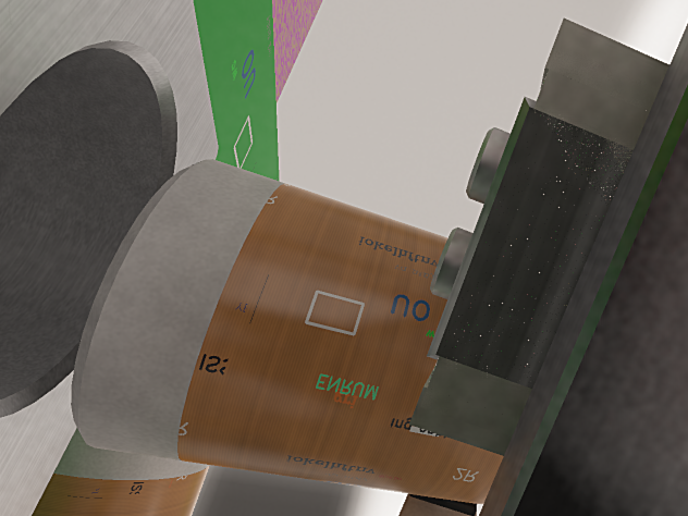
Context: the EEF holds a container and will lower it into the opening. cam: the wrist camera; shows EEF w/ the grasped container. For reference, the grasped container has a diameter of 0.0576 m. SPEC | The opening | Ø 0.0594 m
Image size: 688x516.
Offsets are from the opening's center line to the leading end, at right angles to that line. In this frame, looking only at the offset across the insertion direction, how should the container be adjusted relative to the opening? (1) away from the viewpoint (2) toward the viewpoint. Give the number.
2

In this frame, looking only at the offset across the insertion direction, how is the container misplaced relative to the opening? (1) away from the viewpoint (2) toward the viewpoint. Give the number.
1

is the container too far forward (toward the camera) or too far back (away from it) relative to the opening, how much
too far back, 13.7 mm

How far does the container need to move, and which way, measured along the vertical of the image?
8.3 mm toward the top

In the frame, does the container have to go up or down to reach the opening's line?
It has to go up in the frame.

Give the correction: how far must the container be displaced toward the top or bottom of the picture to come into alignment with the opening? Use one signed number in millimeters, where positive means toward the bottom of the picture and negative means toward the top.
-8.3 mm
